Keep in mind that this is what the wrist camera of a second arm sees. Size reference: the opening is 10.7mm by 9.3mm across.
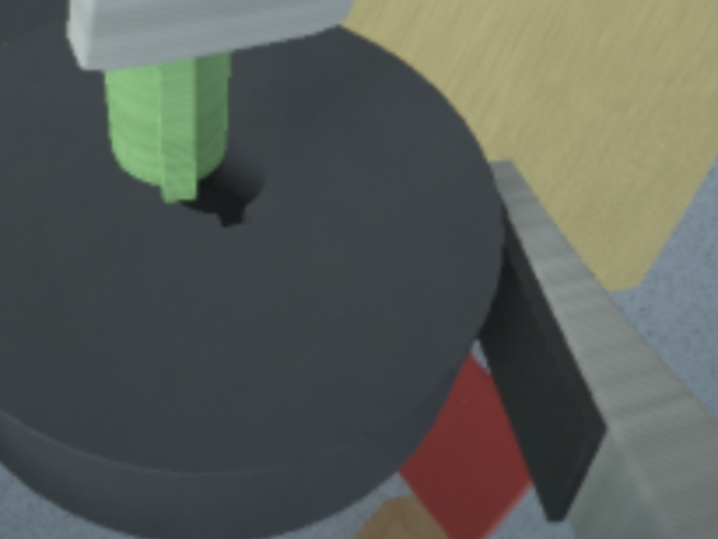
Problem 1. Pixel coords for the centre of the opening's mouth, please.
[214, 173]
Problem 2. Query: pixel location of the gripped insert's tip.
[169, 140]
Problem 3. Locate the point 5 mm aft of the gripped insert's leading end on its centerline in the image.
[167, 99]
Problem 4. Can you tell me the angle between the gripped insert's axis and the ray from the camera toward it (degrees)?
39 degrees
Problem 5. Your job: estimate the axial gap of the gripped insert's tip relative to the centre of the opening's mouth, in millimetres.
10.4 mm
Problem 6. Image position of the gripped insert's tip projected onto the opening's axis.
[216, 98]
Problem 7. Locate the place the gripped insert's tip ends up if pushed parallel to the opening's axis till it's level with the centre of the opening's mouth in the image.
[171, 214]
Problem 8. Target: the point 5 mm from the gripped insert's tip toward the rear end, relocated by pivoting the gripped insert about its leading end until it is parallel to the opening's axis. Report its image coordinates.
[168, 98]
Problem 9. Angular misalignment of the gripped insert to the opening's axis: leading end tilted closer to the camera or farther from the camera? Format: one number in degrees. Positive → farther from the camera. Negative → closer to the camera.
1
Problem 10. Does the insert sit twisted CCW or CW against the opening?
It sits twisted 9° CW.
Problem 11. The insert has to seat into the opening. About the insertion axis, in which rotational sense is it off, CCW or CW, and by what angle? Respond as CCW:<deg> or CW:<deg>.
CW:9
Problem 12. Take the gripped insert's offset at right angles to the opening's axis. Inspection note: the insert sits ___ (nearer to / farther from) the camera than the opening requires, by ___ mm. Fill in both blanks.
Nearer to, 4.7 mm
